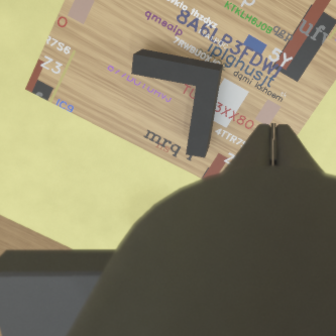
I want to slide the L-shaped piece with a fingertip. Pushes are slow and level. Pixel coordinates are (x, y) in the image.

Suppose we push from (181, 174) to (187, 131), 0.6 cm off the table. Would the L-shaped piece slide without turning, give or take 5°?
Yes.
